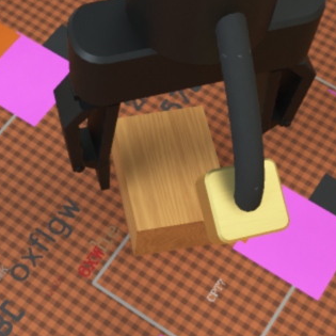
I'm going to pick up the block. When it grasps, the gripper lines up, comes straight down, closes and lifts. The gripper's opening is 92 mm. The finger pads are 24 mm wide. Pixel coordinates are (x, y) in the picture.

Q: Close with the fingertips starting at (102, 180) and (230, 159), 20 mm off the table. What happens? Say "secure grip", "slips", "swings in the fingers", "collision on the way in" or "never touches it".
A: secure grip
